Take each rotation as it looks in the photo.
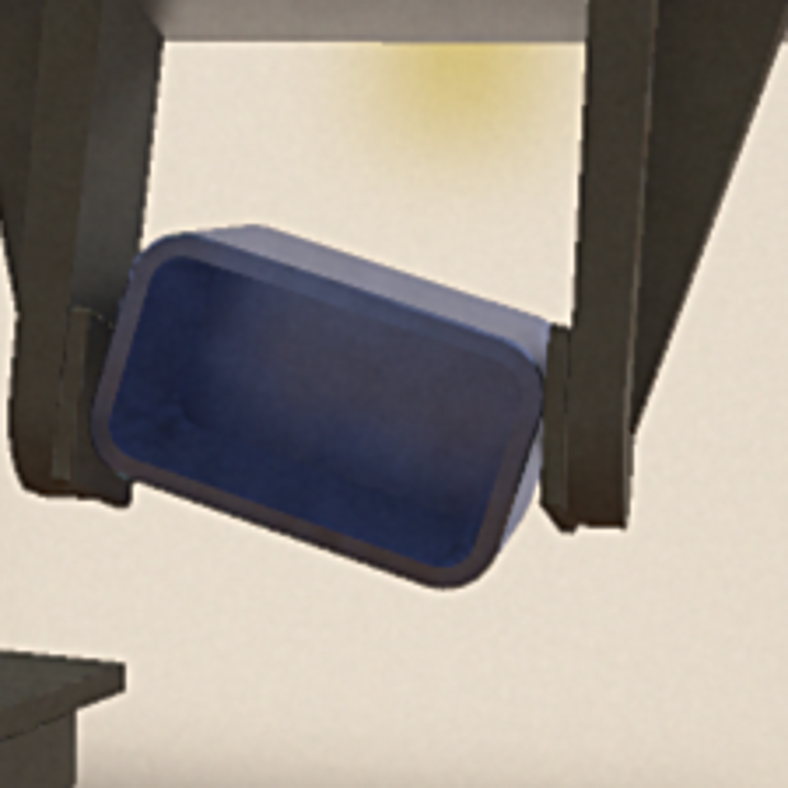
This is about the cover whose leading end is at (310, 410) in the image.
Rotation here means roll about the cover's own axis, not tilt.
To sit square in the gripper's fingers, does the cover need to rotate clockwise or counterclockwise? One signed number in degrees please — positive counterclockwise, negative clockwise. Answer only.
17
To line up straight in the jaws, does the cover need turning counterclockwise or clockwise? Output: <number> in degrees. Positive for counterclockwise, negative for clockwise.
17
